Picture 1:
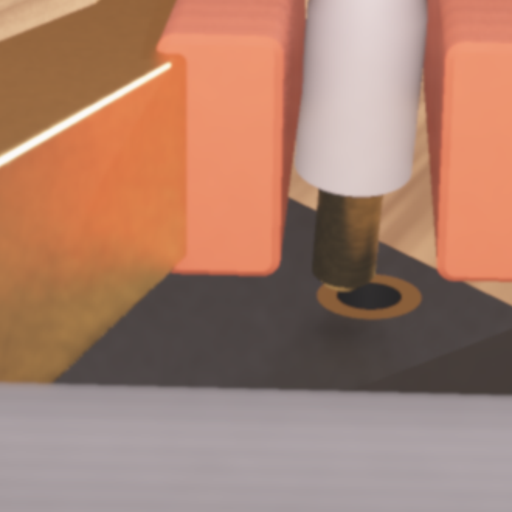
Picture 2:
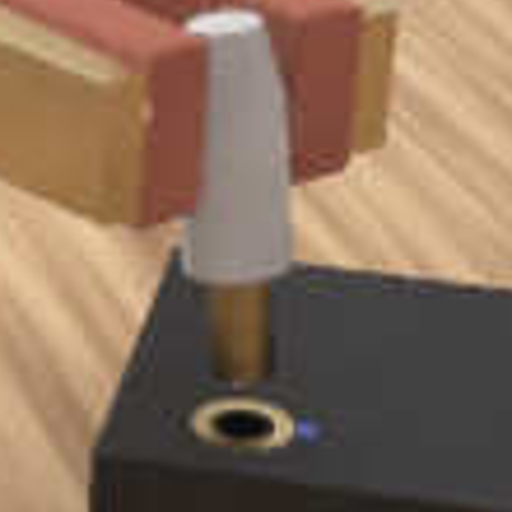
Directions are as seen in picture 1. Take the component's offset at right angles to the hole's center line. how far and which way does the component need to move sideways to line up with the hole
2.3 mm right

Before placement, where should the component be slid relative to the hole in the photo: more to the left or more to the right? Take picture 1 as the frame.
It should be slid more to the right.

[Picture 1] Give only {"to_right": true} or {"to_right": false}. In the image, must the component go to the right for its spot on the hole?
{"to_right": true}

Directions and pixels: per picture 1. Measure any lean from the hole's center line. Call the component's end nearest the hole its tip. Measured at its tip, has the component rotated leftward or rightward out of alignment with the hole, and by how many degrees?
Leftward, 3°

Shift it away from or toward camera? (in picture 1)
Away

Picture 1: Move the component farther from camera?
Yes

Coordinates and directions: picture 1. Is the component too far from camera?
No

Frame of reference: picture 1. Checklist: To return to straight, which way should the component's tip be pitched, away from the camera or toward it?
The tip should be pitched 9° toward the camera.

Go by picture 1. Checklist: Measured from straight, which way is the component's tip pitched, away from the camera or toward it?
The tip is pitched 9° away from the camera.
